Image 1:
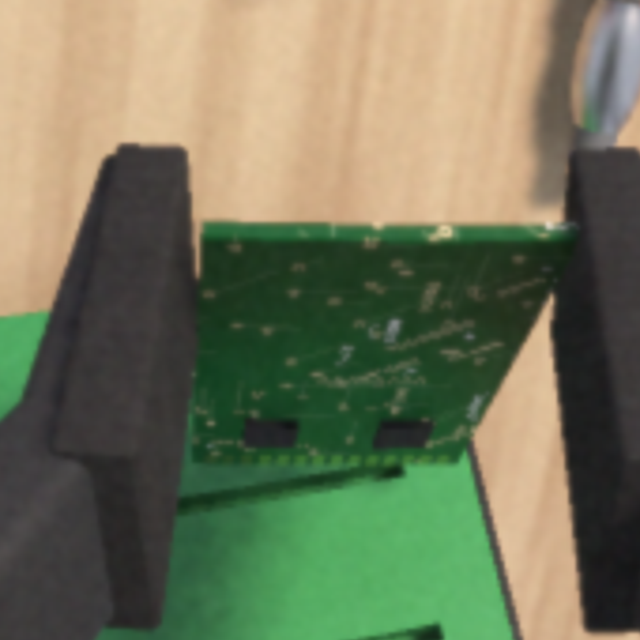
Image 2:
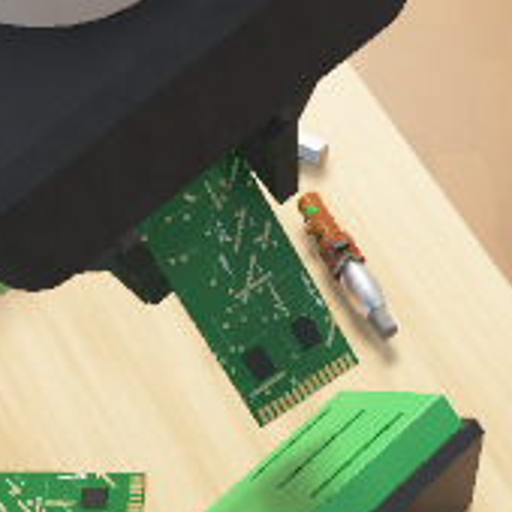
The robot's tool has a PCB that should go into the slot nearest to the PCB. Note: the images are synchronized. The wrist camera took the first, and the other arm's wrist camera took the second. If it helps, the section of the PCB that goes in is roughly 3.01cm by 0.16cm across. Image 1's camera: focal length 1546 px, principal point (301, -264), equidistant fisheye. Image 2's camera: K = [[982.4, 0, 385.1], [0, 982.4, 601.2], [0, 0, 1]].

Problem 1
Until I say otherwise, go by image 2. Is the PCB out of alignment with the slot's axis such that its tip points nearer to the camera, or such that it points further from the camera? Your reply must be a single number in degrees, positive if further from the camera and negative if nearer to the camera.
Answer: -2
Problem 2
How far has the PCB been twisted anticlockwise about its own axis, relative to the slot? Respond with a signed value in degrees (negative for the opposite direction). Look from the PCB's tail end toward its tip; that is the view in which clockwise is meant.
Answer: -10
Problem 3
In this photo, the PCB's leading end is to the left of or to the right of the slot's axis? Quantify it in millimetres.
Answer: Right, 5.7 mm
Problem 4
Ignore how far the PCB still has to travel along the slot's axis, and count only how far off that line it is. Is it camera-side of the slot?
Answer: No.
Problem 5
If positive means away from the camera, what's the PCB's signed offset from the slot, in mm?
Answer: +1.1 mm
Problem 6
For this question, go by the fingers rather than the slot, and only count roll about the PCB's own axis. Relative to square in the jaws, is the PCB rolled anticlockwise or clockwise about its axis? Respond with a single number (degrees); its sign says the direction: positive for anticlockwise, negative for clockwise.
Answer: +3
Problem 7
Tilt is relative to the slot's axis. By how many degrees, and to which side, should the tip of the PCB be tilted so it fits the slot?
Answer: 5° to the right
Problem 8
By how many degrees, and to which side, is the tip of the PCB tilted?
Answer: 5° to the left
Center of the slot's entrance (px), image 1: (278, 490)
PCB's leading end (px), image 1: (324, 459)
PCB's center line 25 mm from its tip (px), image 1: (346, 388)
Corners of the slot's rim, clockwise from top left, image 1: (150, 501), (402, 457), (406, 475), (153, 520)
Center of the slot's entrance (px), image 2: (321, 448)
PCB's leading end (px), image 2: (310, 395)
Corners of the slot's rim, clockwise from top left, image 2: (276, 487), (362, 409), (366, 409), (280, 488)
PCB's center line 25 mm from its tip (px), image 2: (256, 306)
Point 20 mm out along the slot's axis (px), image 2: (274, 386)
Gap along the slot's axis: 12.5 mm
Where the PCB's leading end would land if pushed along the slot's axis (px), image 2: (338, 434)
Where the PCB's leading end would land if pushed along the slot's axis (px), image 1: (326, 486)
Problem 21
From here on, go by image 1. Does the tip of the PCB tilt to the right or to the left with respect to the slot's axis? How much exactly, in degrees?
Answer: Left, 6 degrees
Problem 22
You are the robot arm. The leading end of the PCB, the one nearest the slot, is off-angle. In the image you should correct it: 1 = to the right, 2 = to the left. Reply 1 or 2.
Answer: 1
